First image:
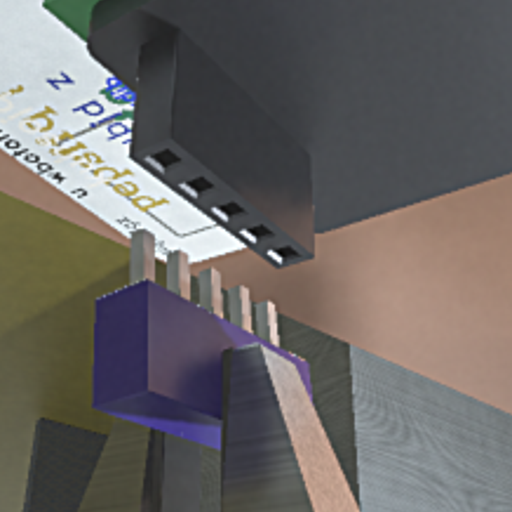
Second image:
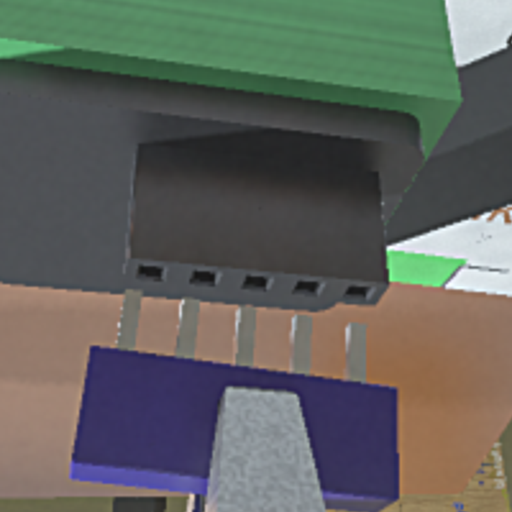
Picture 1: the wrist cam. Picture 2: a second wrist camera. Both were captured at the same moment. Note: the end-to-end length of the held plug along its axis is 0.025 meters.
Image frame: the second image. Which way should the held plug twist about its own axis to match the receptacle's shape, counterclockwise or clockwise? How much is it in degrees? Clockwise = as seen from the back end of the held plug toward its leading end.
0.0°
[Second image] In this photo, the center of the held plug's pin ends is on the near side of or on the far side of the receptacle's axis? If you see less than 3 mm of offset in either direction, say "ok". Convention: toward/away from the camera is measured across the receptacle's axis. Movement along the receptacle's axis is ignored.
near side
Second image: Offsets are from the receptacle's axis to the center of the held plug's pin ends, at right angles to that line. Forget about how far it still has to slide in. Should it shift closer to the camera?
No
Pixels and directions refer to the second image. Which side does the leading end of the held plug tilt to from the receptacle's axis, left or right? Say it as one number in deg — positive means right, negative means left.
4.1
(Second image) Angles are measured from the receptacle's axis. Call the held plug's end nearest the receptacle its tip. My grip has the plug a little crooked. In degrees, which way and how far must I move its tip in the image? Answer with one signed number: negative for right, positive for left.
4.1°
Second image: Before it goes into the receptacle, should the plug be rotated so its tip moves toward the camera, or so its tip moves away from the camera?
It should be rotated so its tip moves away from the camera.
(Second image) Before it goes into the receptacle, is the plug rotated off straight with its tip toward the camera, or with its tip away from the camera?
It's rotated with its tip toward the camera.
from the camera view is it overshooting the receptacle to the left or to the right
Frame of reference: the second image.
to the left
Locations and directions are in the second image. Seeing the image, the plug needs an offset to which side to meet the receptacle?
The right
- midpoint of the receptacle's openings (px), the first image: (230, 211)
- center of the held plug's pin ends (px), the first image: (209, 272)
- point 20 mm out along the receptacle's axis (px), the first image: (227, 332)
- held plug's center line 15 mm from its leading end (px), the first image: (214, 365)
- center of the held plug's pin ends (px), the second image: (246, 310)
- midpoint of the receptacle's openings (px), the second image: (257, 283)
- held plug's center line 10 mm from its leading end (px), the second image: (241, 377)
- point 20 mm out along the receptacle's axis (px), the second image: (258, 409)
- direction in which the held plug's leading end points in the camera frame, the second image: [0.06, -0.87, 0.50]
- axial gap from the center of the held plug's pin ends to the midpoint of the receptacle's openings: 8 mm
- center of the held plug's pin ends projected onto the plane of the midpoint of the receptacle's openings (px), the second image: (246, 263)
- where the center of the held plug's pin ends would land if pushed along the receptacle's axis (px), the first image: (210, 229)
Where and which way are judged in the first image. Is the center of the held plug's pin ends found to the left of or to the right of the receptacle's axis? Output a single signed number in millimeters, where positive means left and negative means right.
3
